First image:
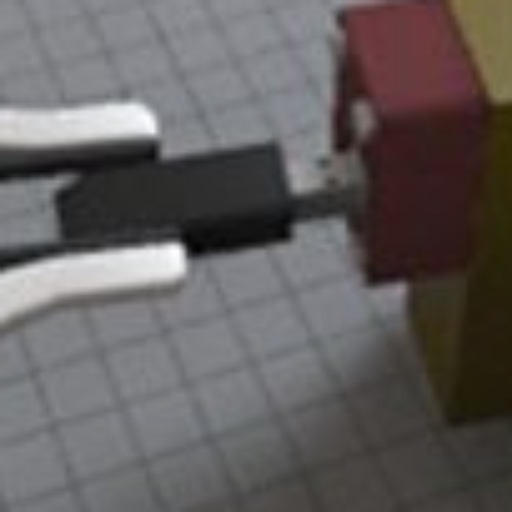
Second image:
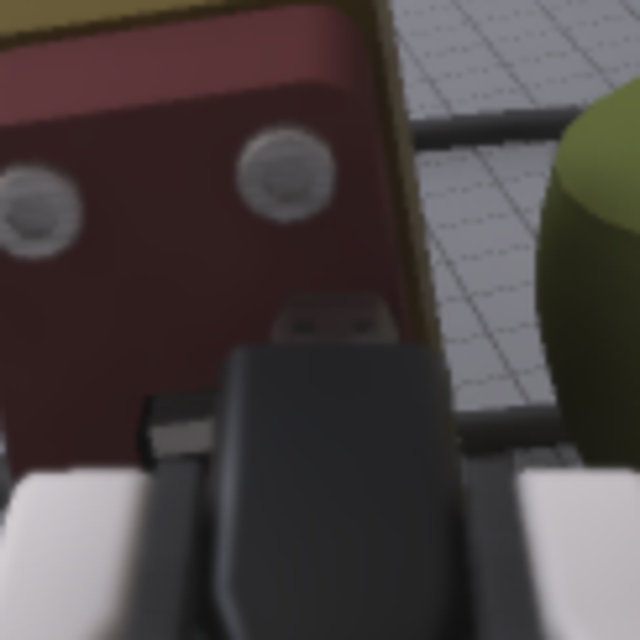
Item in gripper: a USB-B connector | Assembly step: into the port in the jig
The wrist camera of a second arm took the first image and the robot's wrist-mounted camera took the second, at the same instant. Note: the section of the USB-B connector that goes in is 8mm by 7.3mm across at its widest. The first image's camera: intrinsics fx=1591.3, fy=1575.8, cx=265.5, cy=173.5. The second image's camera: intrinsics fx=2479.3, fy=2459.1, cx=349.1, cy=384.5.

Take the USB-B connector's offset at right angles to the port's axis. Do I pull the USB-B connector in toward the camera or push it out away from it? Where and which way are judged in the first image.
Push it out away from the camera, 11.1 mm.
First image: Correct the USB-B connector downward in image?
No
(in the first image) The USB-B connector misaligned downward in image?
Yes
